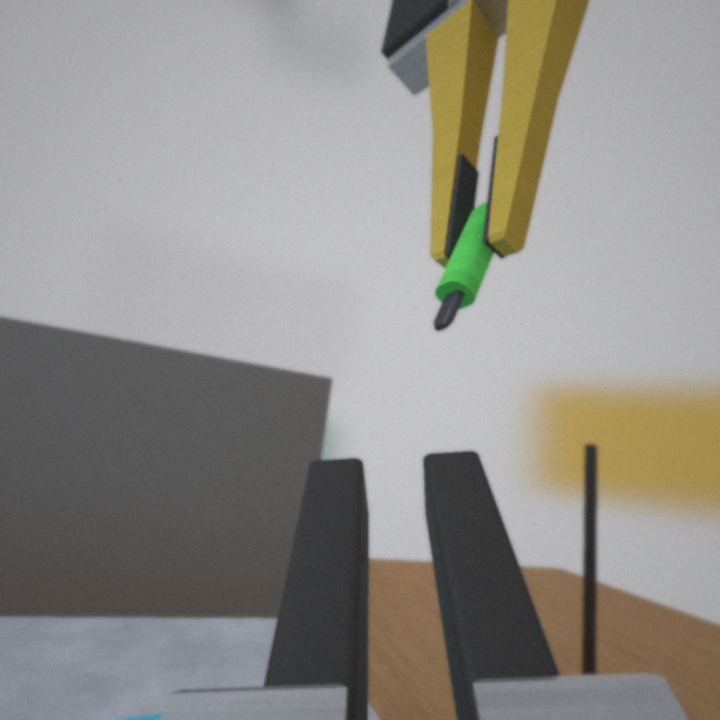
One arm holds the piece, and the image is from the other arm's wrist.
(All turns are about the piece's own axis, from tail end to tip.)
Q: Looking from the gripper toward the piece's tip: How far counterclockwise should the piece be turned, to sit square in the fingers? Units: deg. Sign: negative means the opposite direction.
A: 12
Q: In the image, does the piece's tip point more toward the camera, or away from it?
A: toward
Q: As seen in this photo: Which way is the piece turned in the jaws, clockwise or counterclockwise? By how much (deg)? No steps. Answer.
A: counterclockwise, 12 deg
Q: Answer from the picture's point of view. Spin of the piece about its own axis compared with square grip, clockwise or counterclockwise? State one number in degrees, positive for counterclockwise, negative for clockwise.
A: 12
